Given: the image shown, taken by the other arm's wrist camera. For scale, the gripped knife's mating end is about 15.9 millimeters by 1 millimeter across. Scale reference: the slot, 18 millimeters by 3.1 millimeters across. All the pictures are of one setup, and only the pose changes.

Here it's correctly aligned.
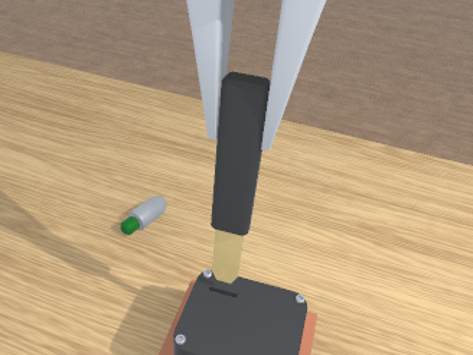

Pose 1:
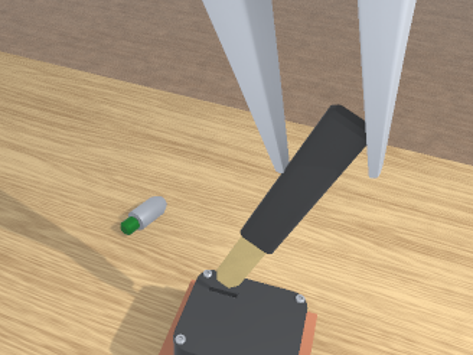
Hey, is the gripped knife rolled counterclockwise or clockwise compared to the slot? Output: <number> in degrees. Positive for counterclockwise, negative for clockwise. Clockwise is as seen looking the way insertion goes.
-9
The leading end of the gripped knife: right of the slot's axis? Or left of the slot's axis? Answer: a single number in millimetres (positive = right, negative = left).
-0.4
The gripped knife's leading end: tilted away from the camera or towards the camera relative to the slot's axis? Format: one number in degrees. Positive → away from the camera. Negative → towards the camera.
4
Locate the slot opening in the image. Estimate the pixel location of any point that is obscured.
[222, 291]

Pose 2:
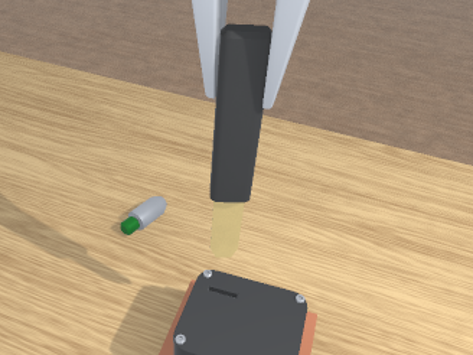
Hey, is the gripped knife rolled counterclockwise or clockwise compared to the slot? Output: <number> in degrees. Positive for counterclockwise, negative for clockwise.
18
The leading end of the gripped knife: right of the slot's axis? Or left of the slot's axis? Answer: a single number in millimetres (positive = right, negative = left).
-2.1
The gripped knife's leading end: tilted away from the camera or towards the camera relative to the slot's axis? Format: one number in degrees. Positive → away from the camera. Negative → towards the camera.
0
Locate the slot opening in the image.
[222, 291]

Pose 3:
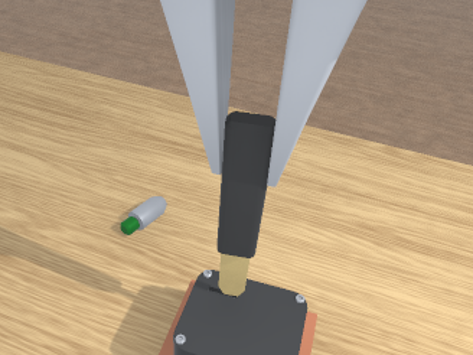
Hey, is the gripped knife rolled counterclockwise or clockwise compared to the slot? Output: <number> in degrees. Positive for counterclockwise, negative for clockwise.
6
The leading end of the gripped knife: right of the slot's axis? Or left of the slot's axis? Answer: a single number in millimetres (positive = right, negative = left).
5.2
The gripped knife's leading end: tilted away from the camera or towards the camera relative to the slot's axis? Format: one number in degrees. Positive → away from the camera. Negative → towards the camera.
6
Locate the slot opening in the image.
[222, 291]

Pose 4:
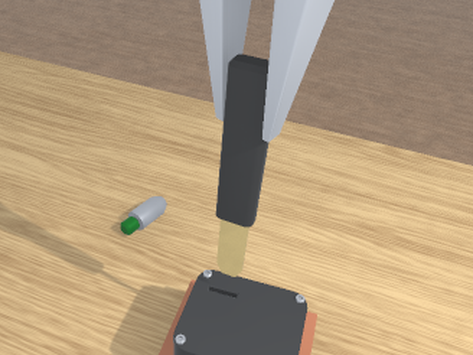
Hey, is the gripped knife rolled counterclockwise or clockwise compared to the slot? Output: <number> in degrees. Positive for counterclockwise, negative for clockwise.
-7
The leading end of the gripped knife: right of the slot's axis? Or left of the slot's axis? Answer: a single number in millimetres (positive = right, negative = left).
2.2
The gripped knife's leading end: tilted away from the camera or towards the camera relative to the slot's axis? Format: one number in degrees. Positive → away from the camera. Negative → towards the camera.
0
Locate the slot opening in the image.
[222, 291]

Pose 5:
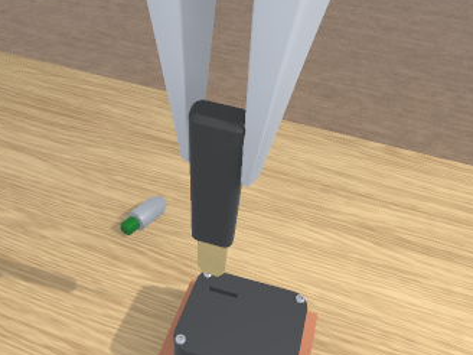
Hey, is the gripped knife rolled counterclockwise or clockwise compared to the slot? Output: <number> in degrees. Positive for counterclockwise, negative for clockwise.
1
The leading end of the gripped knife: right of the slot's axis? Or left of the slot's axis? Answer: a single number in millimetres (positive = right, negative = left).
-8.2
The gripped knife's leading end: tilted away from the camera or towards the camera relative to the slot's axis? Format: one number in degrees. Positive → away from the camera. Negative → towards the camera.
16
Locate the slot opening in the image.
[222, 291]

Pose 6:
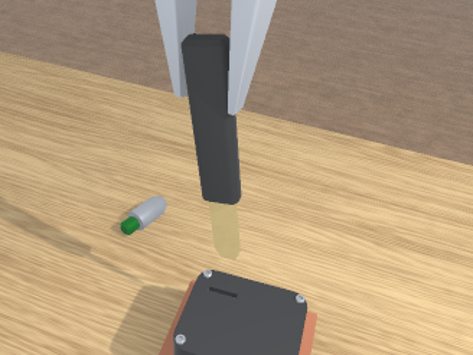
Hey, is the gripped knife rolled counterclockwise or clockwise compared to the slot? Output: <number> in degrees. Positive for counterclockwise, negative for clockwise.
-3
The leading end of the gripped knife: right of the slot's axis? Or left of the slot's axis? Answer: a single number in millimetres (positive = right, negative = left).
1.1
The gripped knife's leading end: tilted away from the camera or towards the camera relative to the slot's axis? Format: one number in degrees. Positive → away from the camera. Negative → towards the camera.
-2
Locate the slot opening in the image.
[222, 291]

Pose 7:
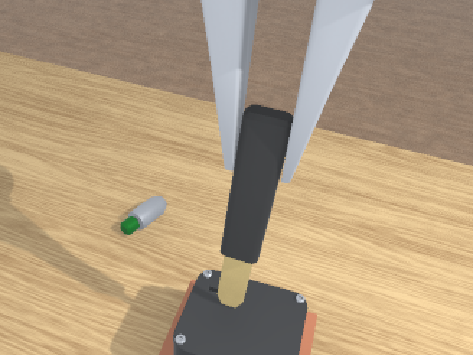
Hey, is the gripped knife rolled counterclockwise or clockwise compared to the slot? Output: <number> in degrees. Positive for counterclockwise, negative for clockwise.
0
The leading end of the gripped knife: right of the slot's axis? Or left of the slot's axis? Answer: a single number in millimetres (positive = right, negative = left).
4.7
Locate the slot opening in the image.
[222, 291]
